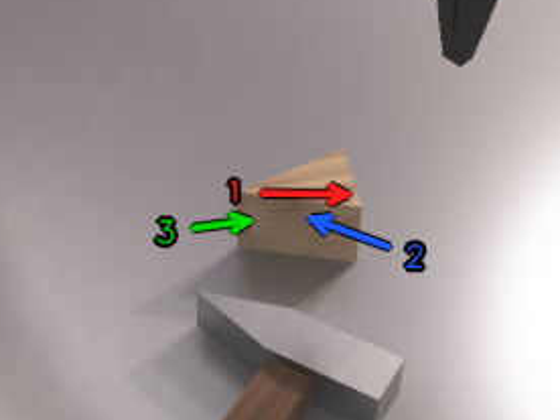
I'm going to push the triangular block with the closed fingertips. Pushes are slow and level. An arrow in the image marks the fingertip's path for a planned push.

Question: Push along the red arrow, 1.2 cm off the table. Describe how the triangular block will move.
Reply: It slides, and turns clockwise by about 20° (seen from above).
